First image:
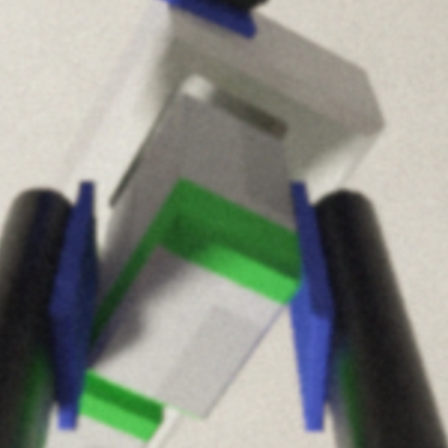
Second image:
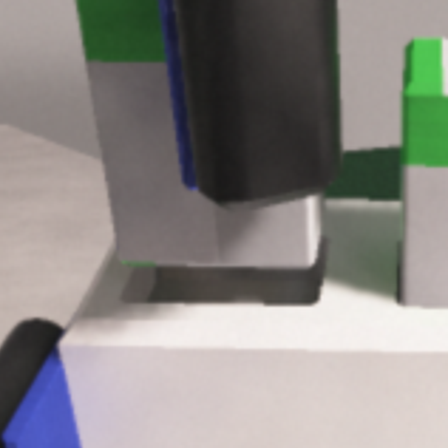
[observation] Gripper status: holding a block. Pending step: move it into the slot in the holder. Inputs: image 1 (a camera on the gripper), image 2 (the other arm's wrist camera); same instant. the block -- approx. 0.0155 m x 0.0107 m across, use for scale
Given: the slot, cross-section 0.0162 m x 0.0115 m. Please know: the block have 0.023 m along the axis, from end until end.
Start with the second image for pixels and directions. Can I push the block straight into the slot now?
Yes. It's lined up and straight, so push it straight in.
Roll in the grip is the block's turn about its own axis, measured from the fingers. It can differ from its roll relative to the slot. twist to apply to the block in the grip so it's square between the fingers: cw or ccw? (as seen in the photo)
ccw
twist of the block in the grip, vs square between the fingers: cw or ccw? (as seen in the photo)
cw
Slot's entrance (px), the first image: [196, 166]
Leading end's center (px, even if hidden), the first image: [194, 181]
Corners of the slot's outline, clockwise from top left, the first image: [184, 69], [292, 125], [207, 255], [103, 206]
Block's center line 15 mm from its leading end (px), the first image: [193, 269]
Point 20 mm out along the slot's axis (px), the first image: [195, 282]
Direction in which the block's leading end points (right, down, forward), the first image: [0.00, -0.44, 0.90]
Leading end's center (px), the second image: [227, 237]
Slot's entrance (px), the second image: [229, 267]
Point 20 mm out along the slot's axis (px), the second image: [205, 34]
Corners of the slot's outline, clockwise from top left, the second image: [150, 233], [330, 235], [319, 306], [117, 302]
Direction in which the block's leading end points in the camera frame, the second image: [0.00, 0.83, 0.55]
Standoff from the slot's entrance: 3.0 mm
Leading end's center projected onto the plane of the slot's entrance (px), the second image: [230, 268]
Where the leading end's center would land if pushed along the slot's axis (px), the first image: [194, 166]
